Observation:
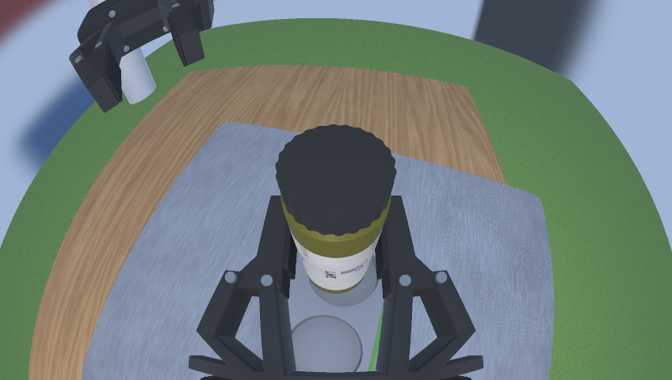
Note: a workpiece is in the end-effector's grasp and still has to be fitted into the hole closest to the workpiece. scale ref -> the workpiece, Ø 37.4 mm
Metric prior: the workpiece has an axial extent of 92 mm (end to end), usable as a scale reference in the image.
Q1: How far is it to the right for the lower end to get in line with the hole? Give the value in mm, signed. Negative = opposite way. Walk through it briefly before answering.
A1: Lower end at [336, 265], hole at [344, 271]
Gap along the axis ≈ 11.0 mm
Pushed straight in, it lands at [336, 270]
Its miss has a component of 8.1 px to the left
Scale that way ≈ 1.52 px/mm
Offset = 8.1 / 1.52 = 5.3 mm
So: +5.3
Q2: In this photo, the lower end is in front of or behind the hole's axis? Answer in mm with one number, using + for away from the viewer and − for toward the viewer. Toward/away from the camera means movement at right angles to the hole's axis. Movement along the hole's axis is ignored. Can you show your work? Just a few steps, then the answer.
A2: Lower end at [336, 265], hole at [344, 271]
Gap along the axis ≈ 11.0 mm
Pushed straight in, it lands at [336, 270]
Its miss has a component of 1.2 px away from the viewer
Scale that way ≈ 1.43 px/mm
Offset = 1.2 / 1.43 = 0.8 mm
So: +0.8
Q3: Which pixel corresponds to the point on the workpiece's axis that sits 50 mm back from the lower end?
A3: [336, 228]
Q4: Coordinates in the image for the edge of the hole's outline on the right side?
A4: [379, 273]
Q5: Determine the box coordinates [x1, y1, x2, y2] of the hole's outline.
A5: [308, 240, 379, 306]
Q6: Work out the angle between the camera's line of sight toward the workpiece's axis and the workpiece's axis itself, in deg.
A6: 18°
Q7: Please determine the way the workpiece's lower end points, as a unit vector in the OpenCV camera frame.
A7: [0.00, 0.59, 0.81]
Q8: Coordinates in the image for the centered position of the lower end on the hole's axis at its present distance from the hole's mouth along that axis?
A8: [344, 266]
